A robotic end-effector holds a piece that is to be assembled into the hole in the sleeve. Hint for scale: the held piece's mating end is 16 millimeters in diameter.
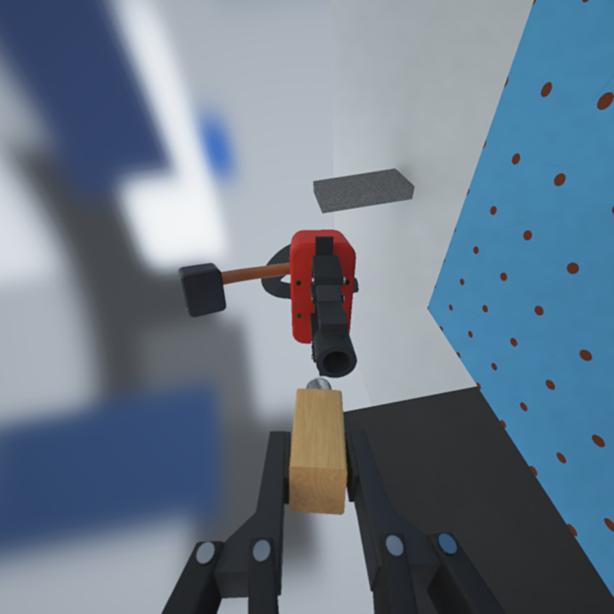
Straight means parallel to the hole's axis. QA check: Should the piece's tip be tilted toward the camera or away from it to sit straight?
The tip should be tilted 14.4° toward the camera.

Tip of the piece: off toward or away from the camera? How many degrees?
Away, 14.4°

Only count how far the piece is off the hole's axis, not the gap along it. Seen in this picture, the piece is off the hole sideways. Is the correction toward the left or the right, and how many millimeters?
Toward the right, 13 mm

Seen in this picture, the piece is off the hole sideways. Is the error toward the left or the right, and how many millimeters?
Toward the left, 13 mm

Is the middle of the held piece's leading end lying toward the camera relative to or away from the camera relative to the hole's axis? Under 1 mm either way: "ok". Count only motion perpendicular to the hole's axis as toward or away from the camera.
Away

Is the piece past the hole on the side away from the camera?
Yes

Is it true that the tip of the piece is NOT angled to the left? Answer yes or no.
yes

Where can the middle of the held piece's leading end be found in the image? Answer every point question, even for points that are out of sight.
(318, 388)

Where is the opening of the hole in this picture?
(336, 362)

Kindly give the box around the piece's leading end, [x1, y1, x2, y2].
[306, 377, 330, 399]

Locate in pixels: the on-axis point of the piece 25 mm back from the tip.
(318, 414)

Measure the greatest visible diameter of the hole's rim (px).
28 px

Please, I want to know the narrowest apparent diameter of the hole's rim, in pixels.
22 px

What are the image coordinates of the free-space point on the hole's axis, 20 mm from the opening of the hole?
(341, 385)

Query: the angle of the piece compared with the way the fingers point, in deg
14.6 degrees

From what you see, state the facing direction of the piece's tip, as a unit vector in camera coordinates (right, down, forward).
[0.05, -0.23, 0.97]

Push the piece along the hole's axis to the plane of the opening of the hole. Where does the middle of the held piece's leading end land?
(317, 374)

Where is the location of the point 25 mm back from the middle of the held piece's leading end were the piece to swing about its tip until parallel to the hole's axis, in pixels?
(322, 423)

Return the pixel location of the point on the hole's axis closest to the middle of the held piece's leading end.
(339, 376)
